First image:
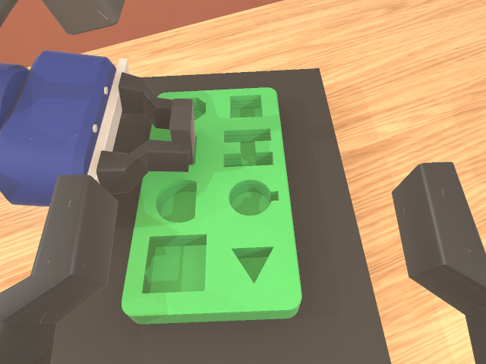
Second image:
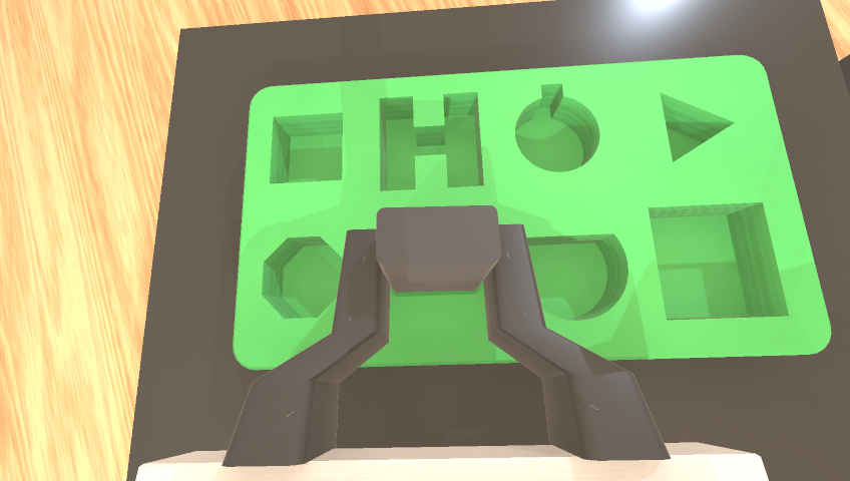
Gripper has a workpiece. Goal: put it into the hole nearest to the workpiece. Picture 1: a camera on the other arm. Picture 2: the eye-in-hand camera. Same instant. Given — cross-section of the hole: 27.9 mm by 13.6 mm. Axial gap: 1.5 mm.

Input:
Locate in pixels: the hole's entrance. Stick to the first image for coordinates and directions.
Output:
(185, 150)
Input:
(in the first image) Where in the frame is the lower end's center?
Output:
(185, 148)
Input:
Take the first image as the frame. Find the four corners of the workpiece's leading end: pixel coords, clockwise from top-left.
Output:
(177, 134), (195, 134), (193, 164), (174, 163)
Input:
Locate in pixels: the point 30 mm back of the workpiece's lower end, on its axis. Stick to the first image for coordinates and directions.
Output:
(182, 121)
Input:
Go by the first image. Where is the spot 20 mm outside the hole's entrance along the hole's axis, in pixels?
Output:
(180, 131)
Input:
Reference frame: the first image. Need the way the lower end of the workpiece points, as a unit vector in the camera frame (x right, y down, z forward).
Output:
[-0.07, 0.54, 0.84]
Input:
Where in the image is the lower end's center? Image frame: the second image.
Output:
(434, 270)
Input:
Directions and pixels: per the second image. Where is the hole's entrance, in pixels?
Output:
(434, 271)
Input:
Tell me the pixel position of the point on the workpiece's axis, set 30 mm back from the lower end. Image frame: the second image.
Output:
(437, 243)
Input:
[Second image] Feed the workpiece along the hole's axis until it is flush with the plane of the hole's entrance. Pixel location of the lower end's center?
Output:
(434, 271)
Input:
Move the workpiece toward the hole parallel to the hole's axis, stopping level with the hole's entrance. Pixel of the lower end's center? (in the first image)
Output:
(185, 150)
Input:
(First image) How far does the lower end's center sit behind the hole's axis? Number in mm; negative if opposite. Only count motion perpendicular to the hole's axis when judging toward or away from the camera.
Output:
0
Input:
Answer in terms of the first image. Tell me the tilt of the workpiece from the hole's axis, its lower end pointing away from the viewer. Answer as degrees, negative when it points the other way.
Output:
+4.5
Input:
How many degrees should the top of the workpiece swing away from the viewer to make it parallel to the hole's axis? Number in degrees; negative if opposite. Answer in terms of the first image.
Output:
+4.5
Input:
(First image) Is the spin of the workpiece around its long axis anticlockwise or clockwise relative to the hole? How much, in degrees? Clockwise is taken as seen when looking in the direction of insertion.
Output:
Clockwise, 0.5 degrees
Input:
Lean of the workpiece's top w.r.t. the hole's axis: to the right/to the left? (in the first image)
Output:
Right
